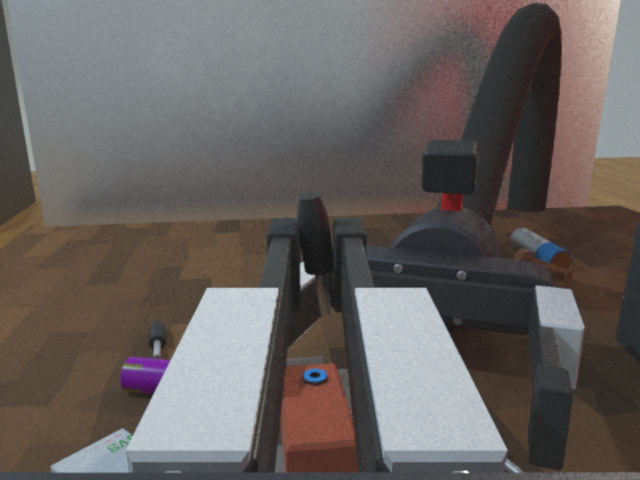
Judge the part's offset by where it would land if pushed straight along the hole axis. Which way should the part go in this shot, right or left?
It should go left.
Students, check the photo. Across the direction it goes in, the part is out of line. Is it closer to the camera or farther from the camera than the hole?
Closer
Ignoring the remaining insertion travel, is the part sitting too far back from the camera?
No.
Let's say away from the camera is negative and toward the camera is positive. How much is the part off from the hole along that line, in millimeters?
+14.6 mm
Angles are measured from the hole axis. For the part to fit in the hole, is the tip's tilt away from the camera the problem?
Yes
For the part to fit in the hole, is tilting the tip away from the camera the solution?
No
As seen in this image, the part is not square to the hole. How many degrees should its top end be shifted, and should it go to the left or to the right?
7 degrees, to the right
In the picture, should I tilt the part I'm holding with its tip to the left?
Yes
